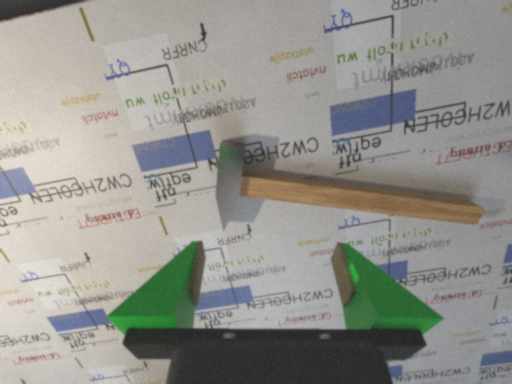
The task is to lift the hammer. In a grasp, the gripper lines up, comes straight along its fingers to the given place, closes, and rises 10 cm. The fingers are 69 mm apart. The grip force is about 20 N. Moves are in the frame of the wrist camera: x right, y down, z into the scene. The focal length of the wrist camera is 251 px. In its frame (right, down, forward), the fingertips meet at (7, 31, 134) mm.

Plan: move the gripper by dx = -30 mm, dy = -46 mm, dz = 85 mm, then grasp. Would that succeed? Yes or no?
No

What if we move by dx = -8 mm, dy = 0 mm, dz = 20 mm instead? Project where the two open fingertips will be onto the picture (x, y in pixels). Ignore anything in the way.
(198, 241) and (310, 242)

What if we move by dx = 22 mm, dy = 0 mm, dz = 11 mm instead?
(246, 244) and (364, 246)
